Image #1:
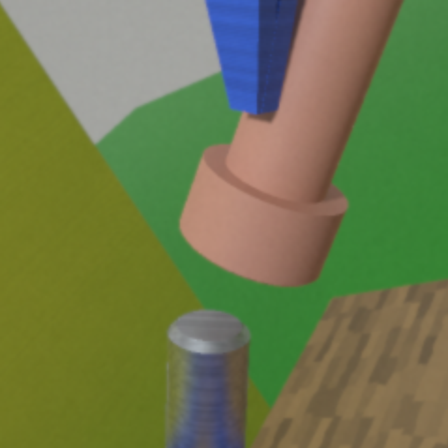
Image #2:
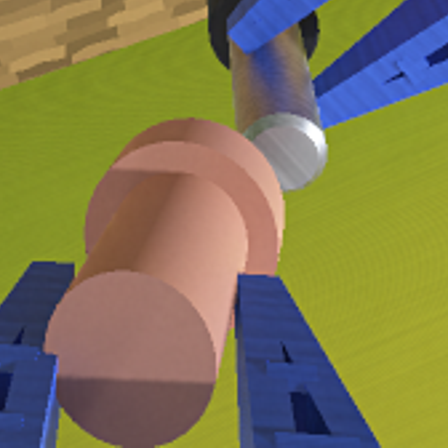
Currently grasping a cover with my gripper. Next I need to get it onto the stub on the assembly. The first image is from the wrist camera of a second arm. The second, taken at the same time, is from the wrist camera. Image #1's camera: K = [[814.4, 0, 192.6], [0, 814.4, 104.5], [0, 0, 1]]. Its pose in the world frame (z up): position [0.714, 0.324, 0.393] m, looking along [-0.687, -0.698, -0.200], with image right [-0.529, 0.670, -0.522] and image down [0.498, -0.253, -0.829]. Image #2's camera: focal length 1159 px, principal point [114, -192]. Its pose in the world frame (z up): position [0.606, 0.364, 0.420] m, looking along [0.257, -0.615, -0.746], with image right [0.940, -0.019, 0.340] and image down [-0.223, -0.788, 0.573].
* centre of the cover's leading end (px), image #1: [249, 246]
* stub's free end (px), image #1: [209, 325]
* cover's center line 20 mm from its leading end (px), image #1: [297, 119]
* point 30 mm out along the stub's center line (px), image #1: [216, 105]
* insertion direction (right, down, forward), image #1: [-0.03, 0.98, 0.21]
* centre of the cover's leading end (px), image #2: [193, 208]
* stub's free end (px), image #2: [283, 158]
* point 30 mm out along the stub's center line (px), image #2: [307, 320]
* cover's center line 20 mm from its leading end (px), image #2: [166, 270]
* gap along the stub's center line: 7.5 mm
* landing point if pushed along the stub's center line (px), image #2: [193, 173]
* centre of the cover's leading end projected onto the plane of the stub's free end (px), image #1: [247, 294]
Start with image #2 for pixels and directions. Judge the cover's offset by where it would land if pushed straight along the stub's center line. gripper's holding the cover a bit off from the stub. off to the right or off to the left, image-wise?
to the left
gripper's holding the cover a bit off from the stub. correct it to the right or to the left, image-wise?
to the right
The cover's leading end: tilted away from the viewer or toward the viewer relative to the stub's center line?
away
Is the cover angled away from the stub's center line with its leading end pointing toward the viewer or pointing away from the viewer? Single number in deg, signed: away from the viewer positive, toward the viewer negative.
+16
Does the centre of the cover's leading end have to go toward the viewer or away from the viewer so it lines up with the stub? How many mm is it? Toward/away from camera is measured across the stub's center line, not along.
1.4 mm toward
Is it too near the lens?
No
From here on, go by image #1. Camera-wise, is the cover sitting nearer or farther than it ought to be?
farther
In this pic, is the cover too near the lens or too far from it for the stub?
Too far
